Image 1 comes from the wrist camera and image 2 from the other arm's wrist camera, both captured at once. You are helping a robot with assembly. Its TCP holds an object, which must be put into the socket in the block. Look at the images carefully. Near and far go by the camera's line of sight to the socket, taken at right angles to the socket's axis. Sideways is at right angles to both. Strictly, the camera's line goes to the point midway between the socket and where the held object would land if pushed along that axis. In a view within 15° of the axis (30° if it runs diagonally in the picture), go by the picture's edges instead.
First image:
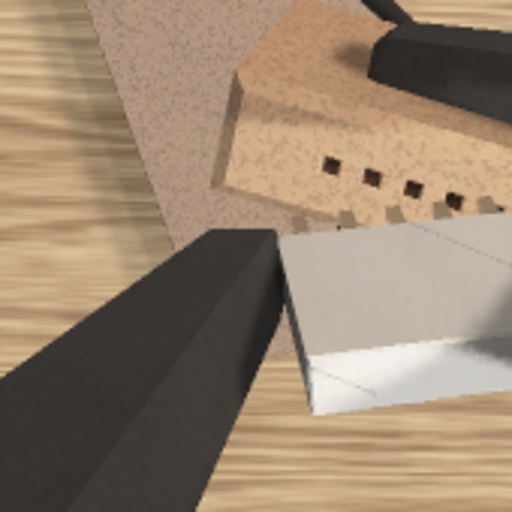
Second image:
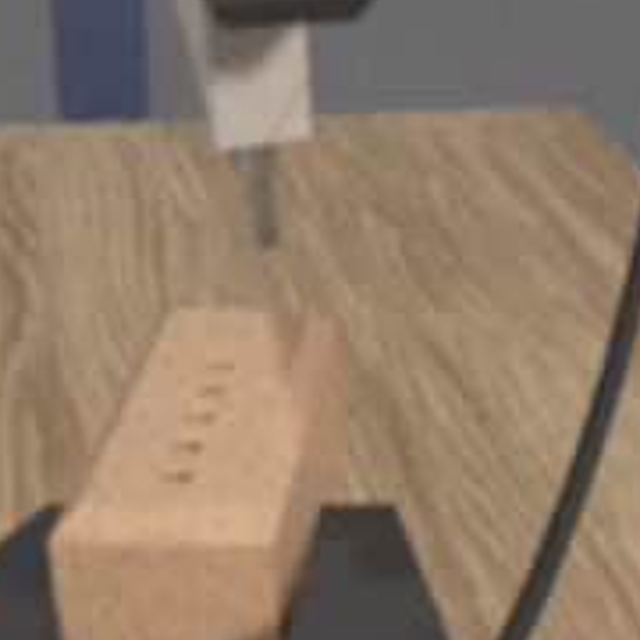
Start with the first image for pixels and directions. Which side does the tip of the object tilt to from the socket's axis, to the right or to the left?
Left
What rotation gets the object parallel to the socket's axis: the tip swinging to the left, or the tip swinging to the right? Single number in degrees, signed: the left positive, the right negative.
-17
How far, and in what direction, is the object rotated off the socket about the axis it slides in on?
17 degrees counterclockwise
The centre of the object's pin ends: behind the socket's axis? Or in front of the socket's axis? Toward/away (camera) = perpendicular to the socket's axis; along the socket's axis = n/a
In front
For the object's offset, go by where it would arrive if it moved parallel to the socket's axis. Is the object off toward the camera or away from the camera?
toward the camera
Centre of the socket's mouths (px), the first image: (412, 190)
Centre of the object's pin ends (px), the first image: (392, 212)
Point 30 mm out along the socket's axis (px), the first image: (373, 286)
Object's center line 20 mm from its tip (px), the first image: (424, 290)
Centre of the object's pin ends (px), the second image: (242, 159)
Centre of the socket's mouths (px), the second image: (198, 414)
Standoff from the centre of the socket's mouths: 20 mm
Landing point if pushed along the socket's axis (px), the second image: (259, 412)
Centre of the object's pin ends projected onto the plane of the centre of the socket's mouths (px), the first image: (417, 154)
